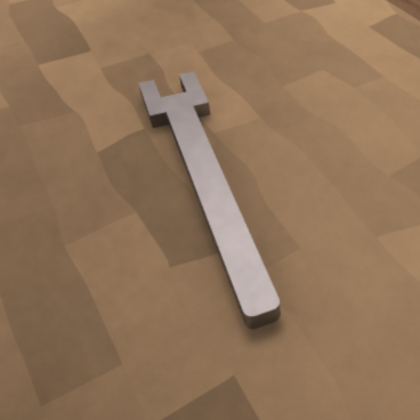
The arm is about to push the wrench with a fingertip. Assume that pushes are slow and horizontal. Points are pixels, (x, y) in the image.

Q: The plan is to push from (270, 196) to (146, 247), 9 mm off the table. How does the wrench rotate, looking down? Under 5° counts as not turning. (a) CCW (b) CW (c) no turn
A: b

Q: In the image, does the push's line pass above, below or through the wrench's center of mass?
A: Below it

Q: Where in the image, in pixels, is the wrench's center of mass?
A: (202, 166)

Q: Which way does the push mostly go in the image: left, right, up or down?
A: left
